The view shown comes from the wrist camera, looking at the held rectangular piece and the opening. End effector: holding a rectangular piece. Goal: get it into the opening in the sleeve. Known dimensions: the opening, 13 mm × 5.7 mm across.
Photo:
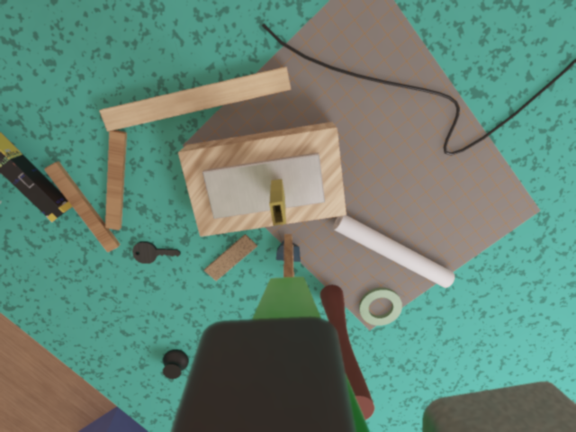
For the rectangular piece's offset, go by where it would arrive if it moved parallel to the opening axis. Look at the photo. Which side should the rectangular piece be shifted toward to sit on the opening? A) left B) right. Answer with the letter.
A
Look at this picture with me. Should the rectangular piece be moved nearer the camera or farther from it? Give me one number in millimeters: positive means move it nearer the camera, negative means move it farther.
+20.2 mm
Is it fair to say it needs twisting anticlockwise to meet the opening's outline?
Yes
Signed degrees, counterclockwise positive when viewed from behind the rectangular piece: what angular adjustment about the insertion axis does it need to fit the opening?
+6
